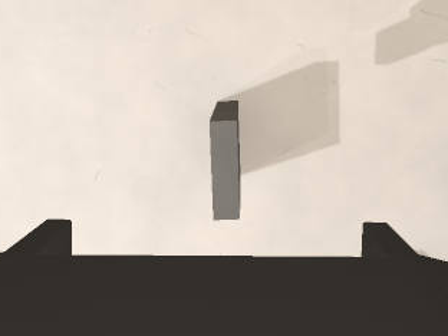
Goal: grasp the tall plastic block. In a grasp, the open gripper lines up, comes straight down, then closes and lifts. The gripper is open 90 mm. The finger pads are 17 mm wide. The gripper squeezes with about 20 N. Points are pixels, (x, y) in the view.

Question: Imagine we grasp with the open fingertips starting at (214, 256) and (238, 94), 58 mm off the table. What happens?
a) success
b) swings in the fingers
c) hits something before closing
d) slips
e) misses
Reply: a
